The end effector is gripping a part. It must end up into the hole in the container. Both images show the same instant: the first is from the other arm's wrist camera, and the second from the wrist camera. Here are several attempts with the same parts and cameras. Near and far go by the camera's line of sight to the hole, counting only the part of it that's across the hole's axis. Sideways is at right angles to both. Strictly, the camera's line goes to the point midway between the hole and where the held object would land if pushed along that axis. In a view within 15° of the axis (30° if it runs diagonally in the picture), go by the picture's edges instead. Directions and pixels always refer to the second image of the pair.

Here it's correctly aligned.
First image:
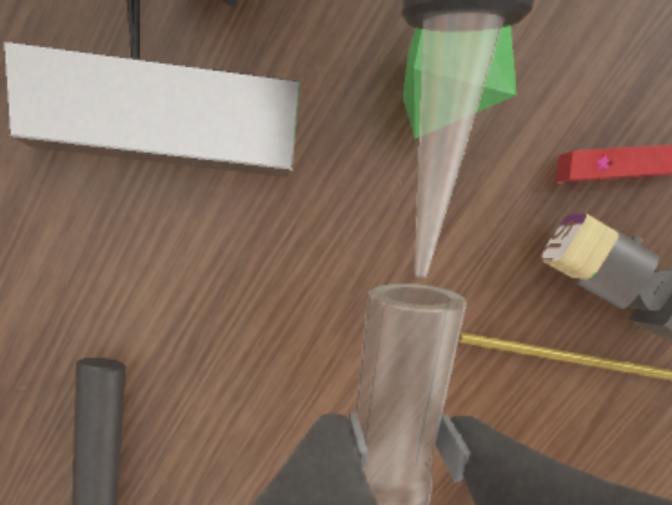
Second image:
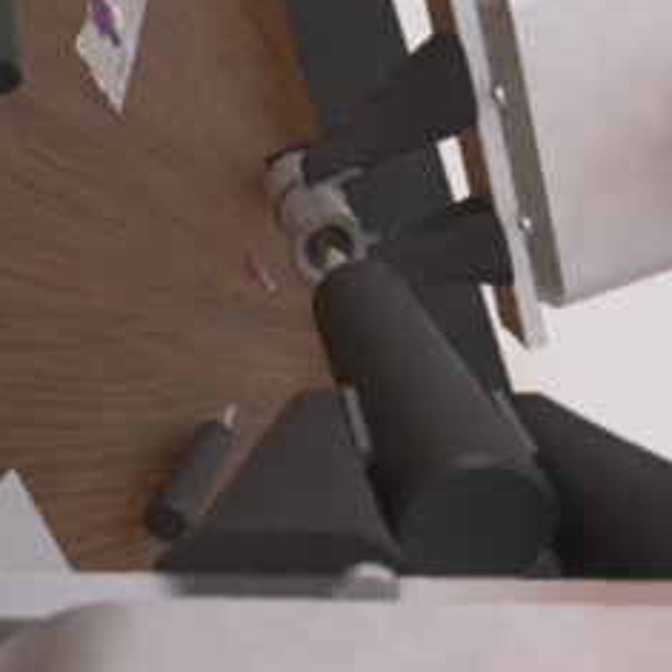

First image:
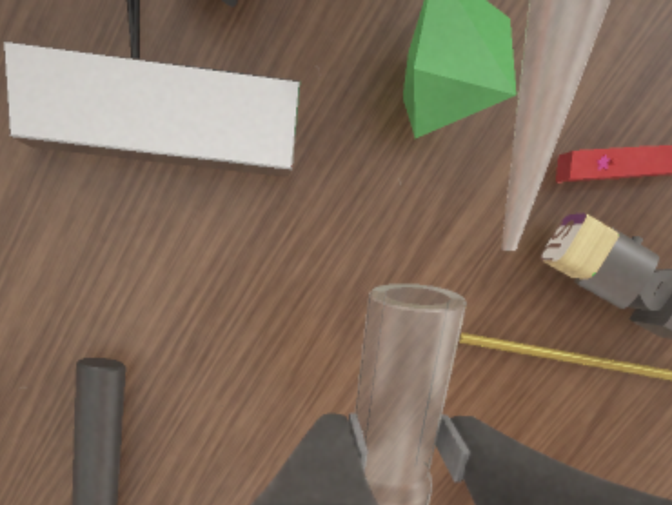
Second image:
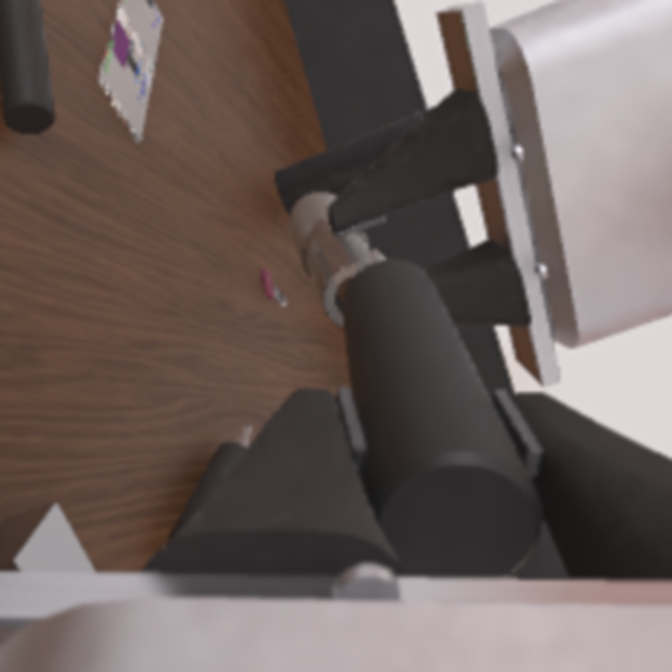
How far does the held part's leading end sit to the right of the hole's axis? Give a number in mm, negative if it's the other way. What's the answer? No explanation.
8.8

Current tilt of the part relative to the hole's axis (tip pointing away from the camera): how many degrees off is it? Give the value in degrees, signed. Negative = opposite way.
4

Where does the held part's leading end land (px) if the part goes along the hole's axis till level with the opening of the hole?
[367, 244]

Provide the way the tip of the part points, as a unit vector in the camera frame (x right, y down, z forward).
[0.12, -0.43, 0.89]

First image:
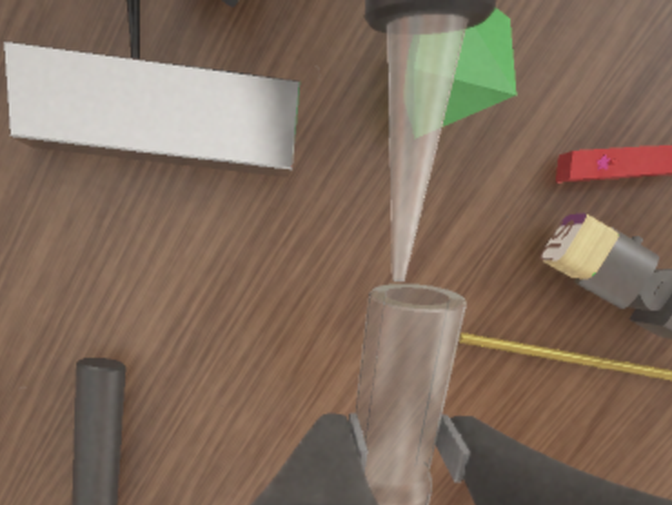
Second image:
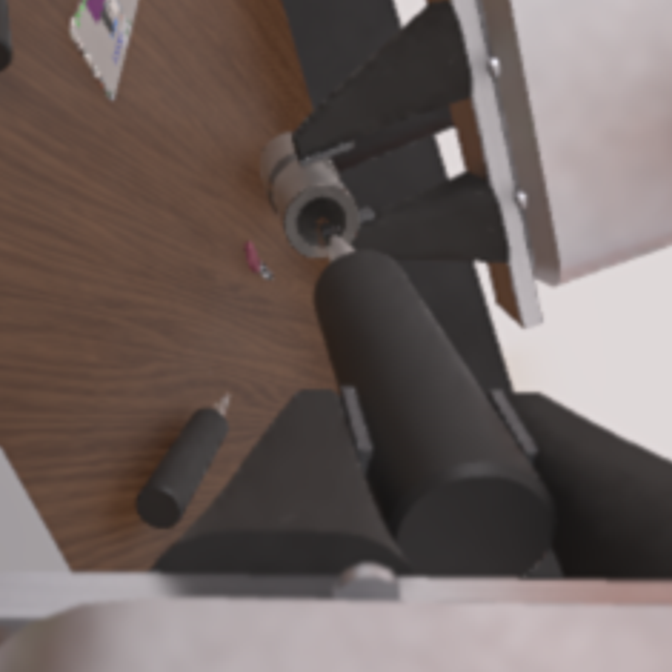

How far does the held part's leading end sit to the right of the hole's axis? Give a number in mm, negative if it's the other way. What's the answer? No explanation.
0.7

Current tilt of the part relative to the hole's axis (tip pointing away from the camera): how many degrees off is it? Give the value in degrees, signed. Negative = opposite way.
-2

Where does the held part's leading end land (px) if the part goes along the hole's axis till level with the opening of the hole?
[332, 237]

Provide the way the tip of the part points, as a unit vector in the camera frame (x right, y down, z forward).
[0.02, -0.47, 0.88]

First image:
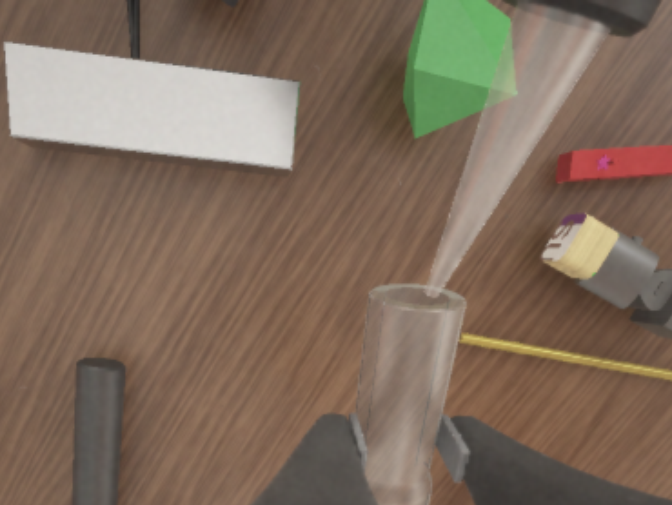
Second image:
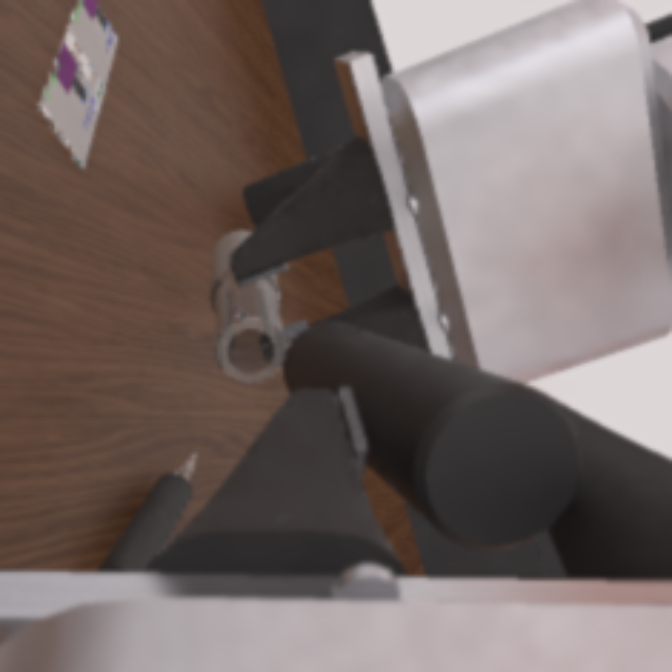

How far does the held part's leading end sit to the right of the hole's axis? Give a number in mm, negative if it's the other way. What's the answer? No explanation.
10.3

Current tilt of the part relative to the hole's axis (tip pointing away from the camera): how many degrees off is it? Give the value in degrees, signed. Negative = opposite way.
14

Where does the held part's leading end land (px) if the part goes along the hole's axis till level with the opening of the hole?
[289, 341]

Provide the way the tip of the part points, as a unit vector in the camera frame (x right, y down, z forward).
[-0.09, -0.19, 0.98]
